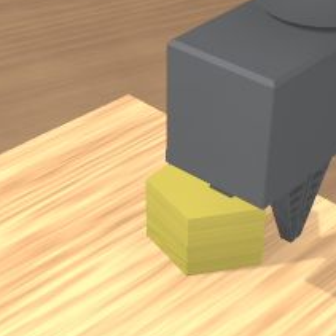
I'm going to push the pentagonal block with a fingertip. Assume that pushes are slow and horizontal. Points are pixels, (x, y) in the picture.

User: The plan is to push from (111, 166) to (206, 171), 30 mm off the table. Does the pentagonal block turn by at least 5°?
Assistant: Yes.
